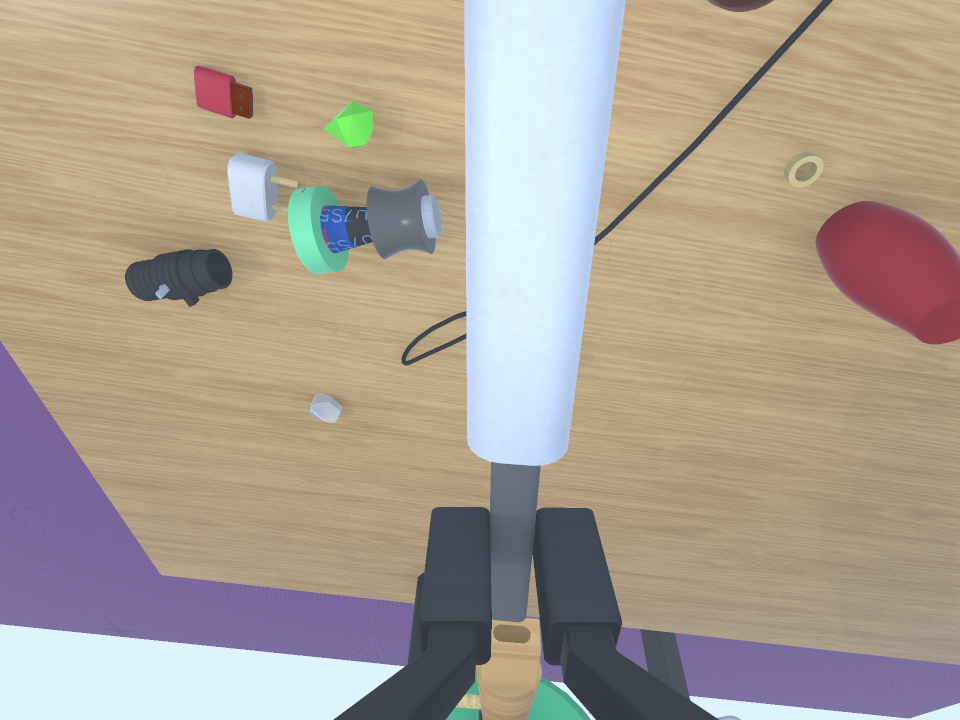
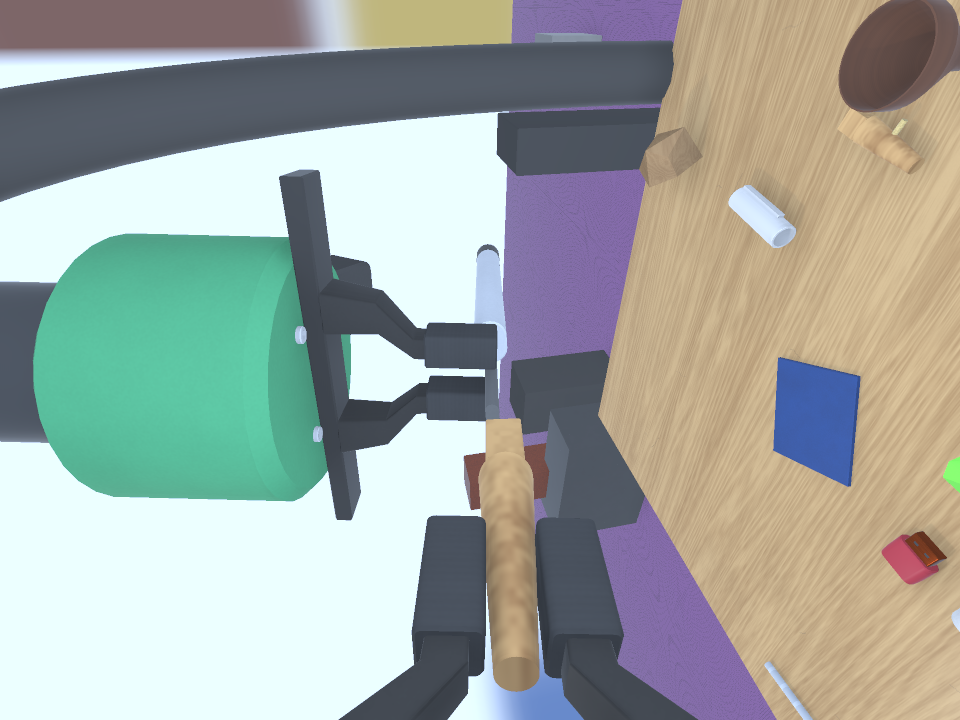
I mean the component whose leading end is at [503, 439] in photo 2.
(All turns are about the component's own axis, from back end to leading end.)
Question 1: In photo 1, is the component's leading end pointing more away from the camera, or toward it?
Toward
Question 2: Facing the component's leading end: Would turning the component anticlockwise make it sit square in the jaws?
Yes
